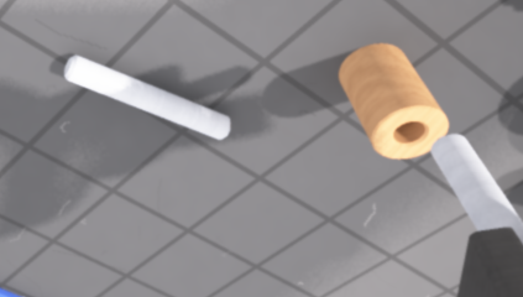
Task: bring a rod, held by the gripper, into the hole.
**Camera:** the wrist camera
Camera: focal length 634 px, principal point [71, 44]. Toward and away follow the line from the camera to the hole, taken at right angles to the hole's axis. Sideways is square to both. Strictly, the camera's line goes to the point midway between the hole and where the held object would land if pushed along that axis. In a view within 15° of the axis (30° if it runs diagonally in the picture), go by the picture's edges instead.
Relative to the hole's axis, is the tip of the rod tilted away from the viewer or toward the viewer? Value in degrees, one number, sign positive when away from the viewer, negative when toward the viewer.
0
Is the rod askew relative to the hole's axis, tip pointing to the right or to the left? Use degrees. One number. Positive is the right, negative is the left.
0
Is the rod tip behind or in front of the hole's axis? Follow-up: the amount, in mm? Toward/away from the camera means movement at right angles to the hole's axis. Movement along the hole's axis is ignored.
10.8 mm in front
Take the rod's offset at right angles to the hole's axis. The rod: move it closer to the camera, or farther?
Farther
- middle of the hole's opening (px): [410, 134]
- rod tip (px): [446, 143]
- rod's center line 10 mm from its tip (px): [472, 183]
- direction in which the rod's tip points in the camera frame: [0.02, -0.59, 0.81]
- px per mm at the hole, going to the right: 4.9
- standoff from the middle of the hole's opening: 14.3 mm
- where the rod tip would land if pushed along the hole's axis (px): [414, 93]
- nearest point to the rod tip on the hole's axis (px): [439, 184]
